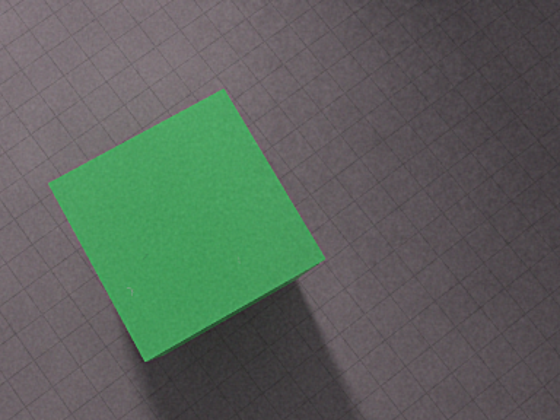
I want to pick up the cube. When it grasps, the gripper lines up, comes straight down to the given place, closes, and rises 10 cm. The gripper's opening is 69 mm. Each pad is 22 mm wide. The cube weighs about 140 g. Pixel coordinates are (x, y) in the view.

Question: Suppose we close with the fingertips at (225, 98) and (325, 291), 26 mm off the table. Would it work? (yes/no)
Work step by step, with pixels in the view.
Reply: Way in: clear.
The fingers overlap it by 28 mm from their tips.
Width at the pads: 53 mm
Once gripped, the pads press on it head-on.
Weight: about 140 g
Center of mass: (190, 238), 25 mm horizontally from the middle of where it's gripped
The pads can hold that.
Answer: yes
